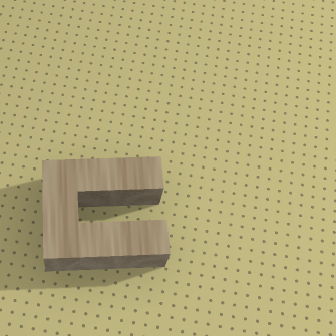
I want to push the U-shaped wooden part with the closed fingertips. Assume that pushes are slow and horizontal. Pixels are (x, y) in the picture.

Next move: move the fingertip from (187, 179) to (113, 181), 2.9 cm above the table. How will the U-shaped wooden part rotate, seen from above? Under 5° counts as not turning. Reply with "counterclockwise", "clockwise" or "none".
counterclockwise
